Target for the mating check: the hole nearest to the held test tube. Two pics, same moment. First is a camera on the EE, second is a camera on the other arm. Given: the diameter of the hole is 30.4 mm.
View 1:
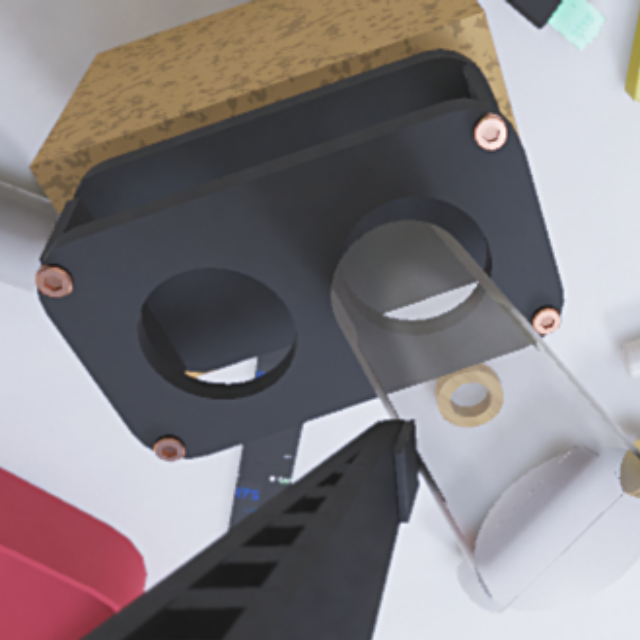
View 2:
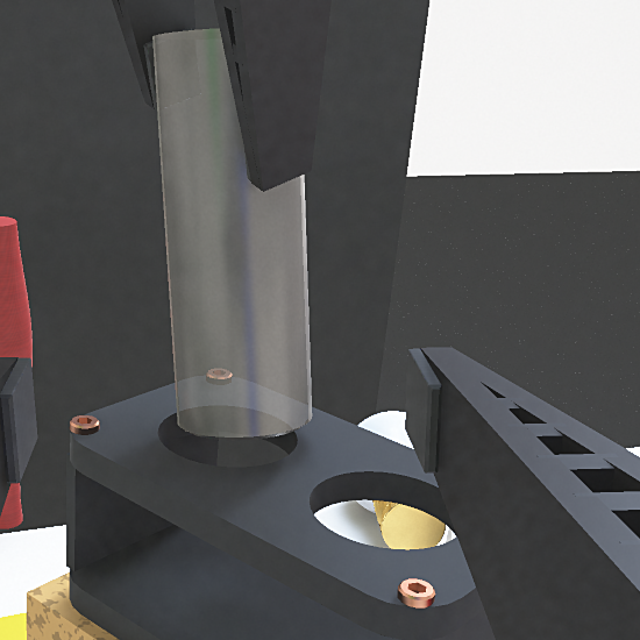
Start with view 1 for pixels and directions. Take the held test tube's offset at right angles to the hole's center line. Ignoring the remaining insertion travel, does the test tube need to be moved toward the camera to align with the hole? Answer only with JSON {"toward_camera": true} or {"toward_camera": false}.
{"toward_camera": true}
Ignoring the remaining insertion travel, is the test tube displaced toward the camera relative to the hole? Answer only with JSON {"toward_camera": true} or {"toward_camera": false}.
{"toward_camera": false}
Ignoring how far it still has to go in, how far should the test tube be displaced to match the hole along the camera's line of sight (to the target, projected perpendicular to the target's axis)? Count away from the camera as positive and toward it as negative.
-1.3 mm
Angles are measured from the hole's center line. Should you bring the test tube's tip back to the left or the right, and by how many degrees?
The right, 12°
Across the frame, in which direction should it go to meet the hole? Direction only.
right
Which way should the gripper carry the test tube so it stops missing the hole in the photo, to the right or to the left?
It should carry it to the right.
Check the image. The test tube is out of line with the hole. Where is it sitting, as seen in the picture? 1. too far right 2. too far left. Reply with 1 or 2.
2
